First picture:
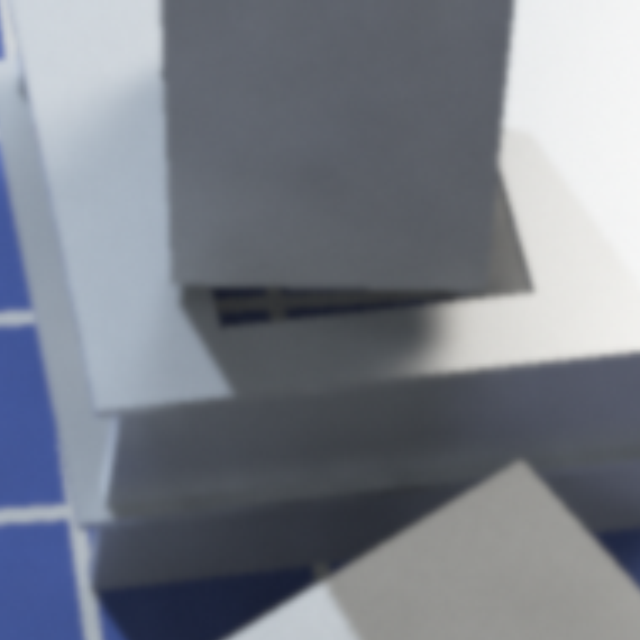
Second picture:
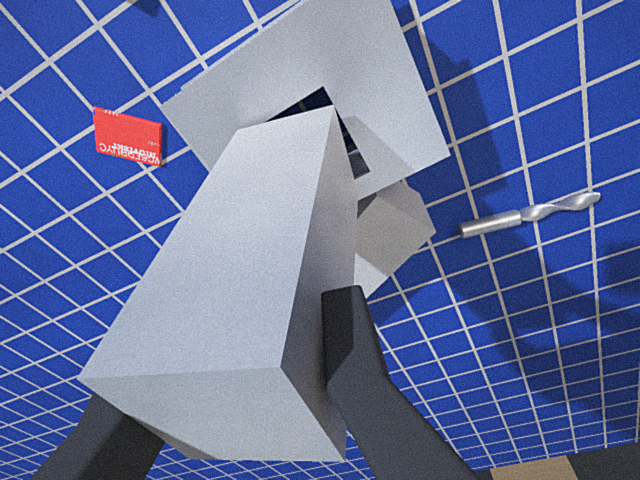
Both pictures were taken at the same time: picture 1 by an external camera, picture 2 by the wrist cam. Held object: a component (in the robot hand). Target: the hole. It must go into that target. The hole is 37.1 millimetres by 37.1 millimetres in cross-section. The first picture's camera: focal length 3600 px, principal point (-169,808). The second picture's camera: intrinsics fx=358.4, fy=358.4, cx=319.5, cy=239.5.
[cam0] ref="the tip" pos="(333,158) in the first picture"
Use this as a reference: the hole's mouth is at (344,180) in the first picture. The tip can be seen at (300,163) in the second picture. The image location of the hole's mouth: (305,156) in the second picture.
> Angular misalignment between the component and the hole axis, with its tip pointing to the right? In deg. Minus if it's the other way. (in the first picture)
7

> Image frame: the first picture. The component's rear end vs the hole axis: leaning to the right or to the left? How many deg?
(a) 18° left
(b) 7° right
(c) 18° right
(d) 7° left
d

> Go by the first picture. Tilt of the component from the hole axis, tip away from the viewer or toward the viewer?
away

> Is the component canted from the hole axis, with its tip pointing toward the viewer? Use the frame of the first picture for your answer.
no

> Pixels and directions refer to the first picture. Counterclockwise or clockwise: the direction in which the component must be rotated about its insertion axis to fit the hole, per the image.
counterclockwise

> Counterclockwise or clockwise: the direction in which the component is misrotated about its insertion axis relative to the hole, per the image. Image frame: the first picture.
clockwise

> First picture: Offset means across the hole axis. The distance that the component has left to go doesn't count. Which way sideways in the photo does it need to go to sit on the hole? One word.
right

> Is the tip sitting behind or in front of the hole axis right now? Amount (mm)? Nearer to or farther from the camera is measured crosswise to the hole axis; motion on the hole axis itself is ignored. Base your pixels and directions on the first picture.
in front, 0.6 mm
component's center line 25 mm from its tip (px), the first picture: (337,23)
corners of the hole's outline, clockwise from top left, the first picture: (160,70), (464,39), (535,293), (219,328)
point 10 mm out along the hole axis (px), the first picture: (357,127)
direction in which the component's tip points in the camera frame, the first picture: [0.11, 0.43, 0.90]
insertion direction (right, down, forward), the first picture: [-0.02, 0.45, 0.89]
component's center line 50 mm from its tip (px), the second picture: (273,255)
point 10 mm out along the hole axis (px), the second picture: (304,167)
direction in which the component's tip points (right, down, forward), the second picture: [0.11, -0.66, 0.74]
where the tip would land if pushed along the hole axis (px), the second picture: (301,158)
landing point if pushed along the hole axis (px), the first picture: (328,180)

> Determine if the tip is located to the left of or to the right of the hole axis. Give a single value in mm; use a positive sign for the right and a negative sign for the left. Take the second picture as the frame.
-1.7

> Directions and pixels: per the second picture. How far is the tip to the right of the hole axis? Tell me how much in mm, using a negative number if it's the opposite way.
-1.7

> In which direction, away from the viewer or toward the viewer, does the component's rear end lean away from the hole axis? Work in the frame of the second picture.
away
